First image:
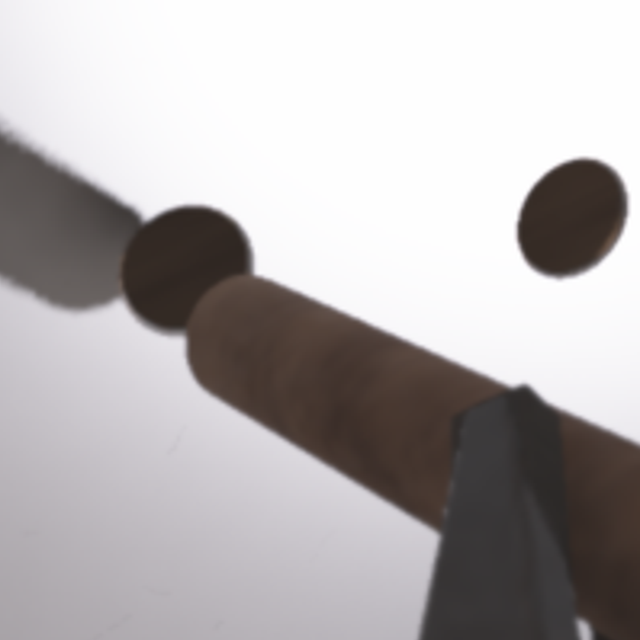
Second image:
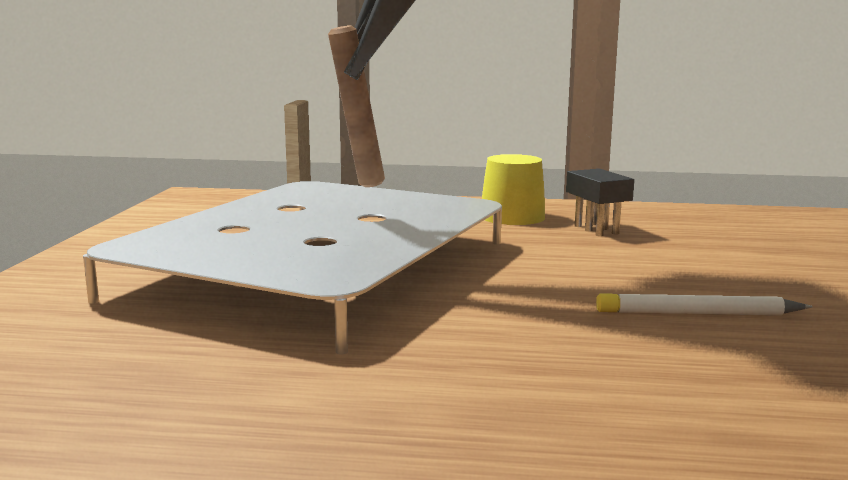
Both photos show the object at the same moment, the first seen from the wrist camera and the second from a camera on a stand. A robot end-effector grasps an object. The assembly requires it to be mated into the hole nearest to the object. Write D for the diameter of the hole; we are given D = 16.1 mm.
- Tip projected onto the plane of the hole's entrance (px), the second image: (372, 217)
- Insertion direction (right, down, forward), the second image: [-0.01, 0.96, 0.27]
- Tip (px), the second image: (372, 184)
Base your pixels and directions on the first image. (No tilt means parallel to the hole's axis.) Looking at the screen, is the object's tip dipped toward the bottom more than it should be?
Yes
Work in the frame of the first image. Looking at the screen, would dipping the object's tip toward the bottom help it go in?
No
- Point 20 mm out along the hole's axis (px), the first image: (243, 336)
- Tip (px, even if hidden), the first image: (237, 334)
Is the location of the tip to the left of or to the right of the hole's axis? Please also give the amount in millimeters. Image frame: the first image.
0 mm
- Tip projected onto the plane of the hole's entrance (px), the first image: (185, 274)
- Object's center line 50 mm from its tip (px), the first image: (488, 466)
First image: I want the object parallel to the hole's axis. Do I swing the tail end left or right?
Left
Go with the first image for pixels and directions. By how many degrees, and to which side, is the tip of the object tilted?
7.1° to the left
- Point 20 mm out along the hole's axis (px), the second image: (371, 181)
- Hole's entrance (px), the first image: (187, 271)
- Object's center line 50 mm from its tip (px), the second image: (354, 93)
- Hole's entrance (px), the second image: (372, 217)
